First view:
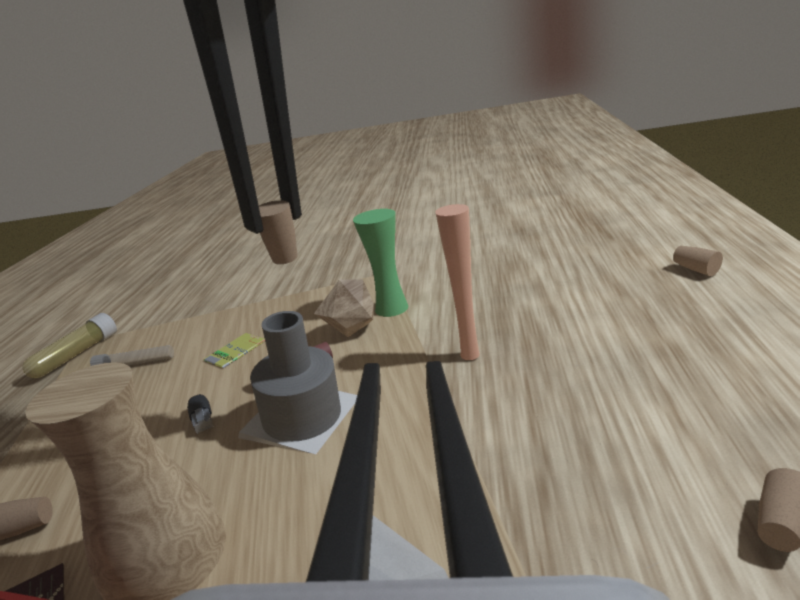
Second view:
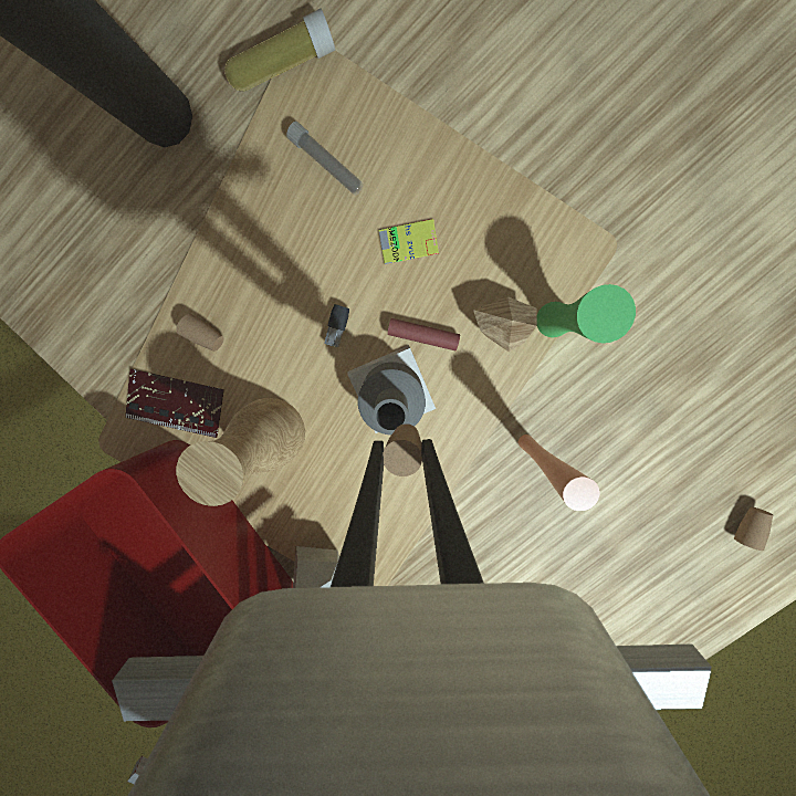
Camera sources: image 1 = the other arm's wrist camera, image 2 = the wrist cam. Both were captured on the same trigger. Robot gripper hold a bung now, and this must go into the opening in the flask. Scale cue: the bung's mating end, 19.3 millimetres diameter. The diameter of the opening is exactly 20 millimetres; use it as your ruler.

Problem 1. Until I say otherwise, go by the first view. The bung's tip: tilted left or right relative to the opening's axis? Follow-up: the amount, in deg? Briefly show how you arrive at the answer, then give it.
Tip at x=284, y=258
30 mm back along its center line: x=271, y=211
If it were straight, that would be at x=275, y=209
The difference has a component of 3.9 px left
At about 1.83 px/mm, that's 3.9 / 1.83 = 2.1 mm
Its back end leans asin(2.1 / 30) = 4° that way, so its tip points right
Answer: 4 degrees right
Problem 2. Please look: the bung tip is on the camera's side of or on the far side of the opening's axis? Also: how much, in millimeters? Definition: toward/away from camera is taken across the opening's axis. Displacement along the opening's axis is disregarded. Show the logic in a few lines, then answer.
The first view: tip at x=284, y=258, opening at x=282, y=321
The second view: tip at x=406, y=435, opening at x=390, y=416
Let g be the gap along the axis, d the offset away from the first view's camera, and s the offset to the right in the first view
s ≈ 9.0 mm
In the first view it looks 35.7 mm out along the axis: 0.87 g + 0.49 d - 0.01 s = 35.7
In the second view it looks 10.6 mm out along the axis: 0.3 g - 0.88 d + 0.38 s = 10.6
Solving: g = 38.4 mm, d = 4.9 mm
Answer: 4.9 mm to the far side
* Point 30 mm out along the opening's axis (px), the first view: x=272, y=277
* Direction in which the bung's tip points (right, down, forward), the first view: [0.13, 0.83, 0.54]
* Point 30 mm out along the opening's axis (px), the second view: x=389, y=431
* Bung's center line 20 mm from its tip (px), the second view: x=404, y=449
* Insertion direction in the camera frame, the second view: [0.00, -0.25, 0.97]
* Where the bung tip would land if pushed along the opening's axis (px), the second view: x=405, y=416
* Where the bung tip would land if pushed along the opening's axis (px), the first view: x=295, y=314
